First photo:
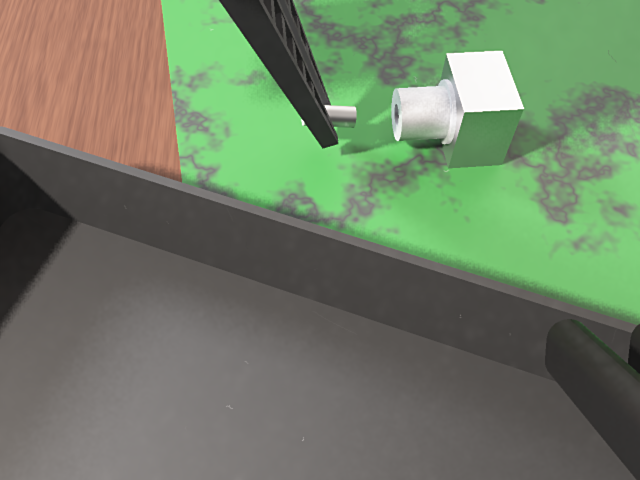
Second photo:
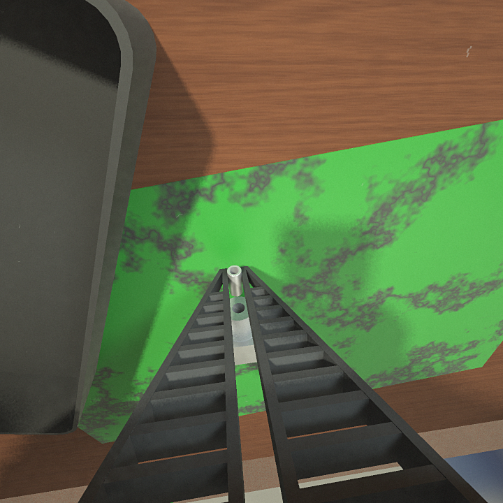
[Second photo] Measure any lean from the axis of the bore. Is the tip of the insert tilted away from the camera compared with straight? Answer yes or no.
yes
